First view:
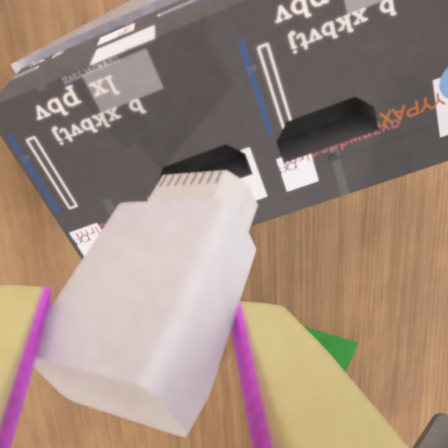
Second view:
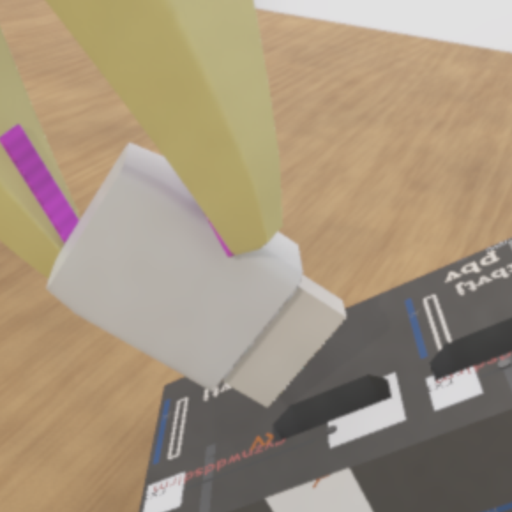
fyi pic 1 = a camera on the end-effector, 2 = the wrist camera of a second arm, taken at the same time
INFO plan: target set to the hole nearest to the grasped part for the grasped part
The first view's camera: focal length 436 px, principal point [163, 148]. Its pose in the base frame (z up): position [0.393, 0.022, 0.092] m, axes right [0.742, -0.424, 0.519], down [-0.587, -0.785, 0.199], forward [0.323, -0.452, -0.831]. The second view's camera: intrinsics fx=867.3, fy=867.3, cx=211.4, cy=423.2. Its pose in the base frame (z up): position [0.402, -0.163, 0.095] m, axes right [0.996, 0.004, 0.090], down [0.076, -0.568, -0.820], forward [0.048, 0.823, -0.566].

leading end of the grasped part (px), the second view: [304, 350]
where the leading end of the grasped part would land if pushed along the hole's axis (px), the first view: [197, 164]
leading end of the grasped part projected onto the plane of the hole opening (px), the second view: [329, 397]
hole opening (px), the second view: [329, 405]
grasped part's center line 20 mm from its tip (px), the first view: [165, 263]
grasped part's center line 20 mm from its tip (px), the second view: [210, 292]

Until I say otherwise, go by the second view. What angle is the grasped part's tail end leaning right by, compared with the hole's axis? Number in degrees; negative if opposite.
-28

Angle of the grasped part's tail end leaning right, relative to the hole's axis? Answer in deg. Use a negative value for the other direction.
-28

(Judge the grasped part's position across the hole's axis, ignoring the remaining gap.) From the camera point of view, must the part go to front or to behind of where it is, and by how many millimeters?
To front, 2.6 mm
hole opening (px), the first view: [201, 173]
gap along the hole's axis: 10.9 mm
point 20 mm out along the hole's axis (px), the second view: [282, 315]
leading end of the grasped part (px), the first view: [202, 189]
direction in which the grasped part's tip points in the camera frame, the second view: [0.83, 0.46, 0.32]

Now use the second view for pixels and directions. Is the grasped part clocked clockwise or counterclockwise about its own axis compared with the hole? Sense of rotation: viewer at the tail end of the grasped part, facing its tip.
counterclockwise

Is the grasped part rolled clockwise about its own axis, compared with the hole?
no
